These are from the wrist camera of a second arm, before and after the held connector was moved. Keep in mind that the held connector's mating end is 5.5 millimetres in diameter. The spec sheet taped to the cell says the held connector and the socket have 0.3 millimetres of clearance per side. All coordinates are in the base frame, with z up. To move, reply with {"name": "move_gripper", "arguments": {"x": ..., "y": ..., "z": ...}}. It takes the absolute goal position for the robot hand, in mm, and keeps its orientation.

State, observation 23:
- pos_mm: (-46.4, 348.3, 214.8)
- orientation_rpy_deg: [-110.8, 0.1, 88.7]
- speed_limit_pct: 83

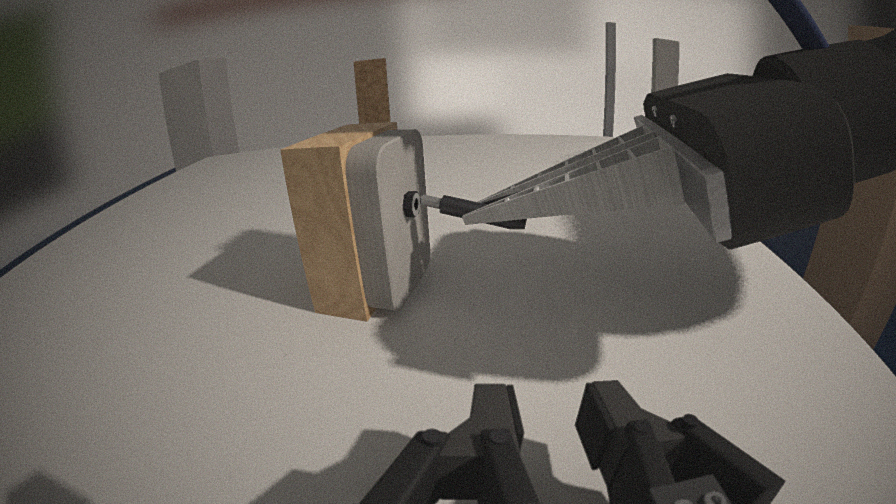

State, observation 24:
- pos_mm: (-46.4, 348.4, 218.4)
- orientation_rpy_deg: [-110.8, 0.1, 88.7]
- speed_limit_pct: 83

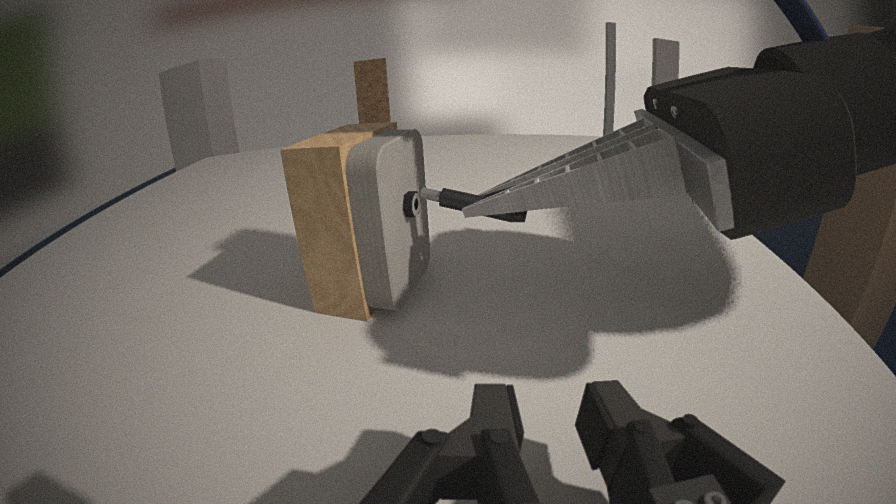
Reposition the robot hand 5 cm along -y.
{"name": "move_gripper", "arguments": {"x": -46.4, "y": 298.4, "z": 218.4}}
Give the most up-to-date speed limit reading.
83%
